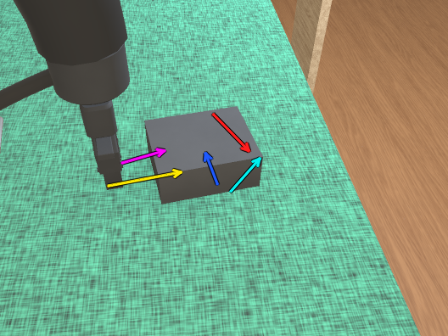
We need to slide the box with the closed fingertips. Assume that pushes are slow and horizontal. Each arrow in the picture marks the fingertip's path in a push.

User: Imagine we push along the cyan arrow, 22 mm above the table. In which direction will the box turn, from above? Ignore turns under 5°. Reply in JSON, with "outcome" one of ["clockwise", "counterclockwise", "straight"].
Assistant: {"outcome": "counterclockwise"}
